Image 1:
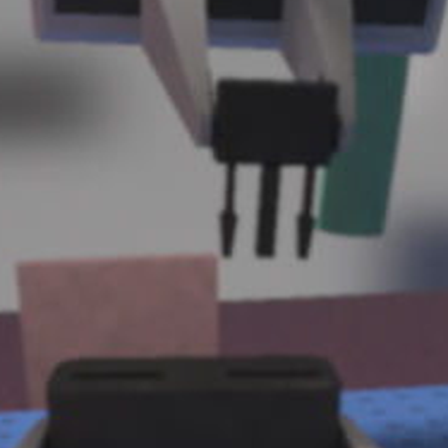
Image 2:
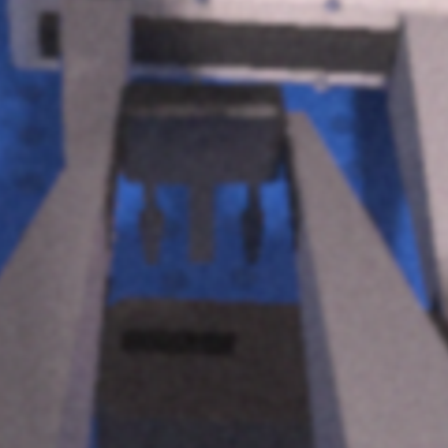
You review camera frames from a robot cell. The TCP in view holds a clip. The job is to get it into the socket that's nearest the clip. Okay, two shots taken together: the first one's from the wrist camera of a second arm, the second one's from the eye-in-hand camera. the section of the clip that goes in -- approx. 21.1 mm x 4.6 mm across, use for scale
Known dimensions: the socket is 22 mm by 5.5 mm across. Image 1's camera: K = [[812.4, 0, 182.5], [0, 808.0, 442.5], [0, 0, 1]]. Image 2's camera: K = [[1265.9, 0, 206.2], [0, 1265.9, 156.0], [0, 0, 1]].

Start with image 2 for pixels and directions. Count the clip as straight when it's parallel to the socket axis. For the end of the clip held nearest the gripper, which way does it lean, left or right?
left

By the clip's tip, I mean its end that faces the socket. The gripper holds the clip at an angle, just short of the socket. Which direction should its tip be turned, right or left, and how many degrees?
Left, 3 degrees

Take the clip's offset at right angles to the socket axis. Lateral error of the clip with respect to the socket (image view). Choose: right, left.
Right

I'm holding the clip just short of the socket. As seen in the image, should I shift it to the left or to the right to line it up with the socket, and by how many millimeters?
To the left, 2.9 mm

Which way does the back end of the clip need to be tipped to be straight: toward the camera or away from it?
The back end needs to be tipped toward the camera.
